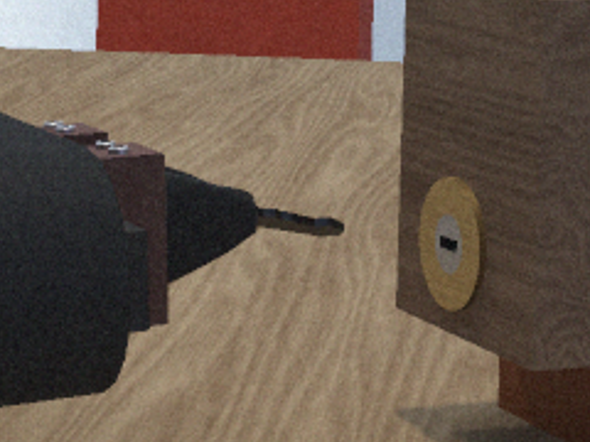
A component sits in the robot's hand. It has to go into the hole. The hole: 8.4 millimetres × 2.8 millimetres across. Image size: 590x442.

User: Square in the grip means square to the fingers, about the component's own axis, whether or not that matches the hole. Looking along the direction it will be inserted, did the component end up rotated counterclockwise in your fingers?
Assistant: Yes

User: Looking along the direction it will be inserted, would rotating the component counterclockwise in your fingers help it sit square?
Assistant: No

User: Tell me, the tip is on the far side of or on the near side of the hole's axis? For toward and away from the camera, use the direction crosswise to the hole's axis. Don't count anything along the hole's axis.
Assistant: near side

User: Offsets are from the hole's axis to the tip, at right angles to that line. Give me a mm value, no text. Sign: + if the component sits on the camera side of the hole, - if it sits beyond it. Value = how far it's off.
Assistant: 3

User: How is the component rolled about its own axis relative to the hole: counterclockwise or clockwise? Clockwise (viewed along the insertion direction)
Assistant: counterclockwise

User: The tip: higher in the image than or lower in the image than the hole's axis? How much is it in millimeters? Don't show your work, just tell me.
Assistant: 4 mm higher

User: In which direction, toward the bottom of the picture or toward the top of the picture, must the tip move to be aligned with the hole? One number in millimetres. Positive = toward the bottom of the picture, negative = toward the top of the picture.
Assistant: 4

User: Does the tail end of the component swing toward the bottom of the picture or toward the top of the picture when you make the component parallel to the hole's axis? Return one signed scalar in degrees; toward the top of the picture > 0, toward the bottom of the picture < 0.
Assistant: -10

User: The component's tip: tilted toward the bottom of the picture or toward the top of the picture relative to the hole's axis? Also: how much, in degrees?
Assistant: 10 degrees down
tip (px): (341, 229)
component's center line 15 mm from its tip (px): (281, 219)
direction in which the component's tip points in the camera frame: [0.88, 0.20, 0.43]
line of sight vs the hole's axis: 63 degrees
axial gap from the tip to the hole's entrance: 28 mm
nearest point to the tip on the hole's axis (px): (337, 249)
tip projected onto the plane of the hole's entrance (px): (453, 224)
